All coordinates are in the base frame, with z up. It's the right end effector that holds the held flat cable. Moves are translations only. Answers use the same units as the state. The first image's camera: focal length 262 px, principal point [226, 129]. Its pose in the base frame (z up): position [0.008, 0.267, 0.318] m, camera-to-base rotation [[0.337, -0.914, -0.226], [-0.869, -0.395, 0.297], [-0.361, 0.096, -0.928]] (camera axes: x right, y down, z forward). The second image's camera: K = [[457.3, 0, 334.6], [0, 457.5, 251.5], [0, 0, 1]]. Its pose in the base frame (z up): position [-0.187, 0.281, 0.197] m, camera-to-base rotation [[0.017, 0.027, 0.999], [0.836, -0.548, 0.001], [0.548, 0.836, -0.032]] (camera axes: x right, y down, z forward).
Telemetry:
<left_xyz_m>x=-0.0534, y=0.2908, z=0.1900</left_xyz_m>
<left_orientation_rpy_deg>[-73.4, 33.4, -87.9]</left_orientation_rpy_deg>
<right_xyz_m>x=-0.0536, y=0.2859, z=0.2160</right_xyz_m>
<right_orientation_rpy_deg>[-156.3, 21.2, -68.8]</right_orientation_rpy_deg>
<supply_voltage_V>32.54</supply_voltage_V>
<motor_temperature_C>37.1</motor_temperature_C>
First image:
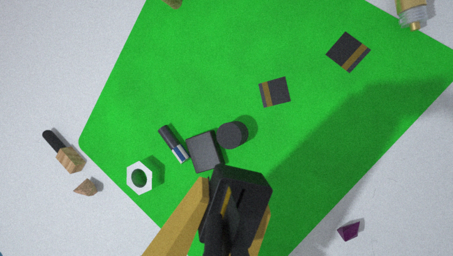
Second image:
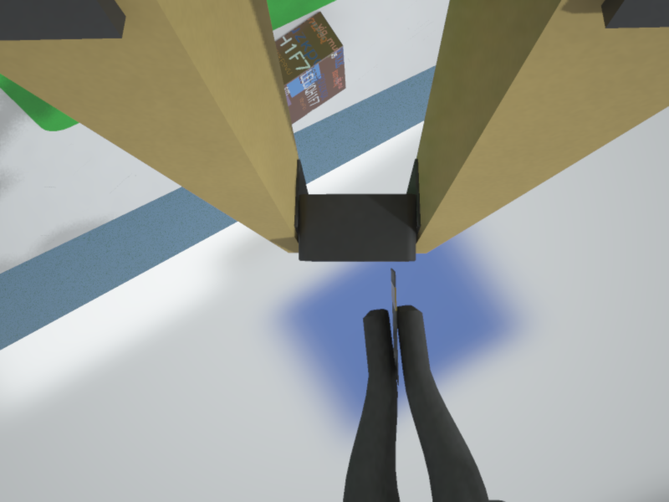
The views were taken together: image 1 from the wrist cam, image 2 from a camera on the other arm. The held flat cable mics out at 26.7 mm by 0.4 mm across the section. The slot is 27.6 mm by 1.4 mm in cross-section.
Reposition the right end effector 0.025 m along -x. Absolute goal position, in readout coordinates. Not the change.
x=-0.0786, y=0.2859, z=0.2160

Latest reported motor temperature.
37.1 C
